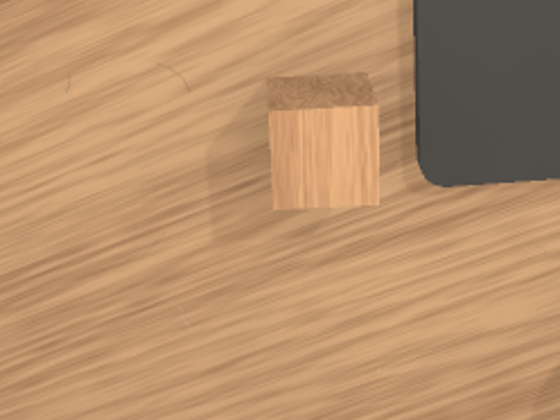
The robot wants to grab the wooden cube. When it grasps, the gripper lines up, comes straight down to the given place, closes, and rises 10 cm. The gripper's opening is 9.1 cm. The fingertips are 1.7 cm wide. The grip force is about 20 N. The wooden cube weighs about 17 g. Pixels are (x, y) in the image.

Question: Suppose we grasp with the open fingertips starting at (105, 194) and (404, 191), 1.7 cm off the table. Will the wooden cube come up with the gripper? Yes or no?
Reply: Yes
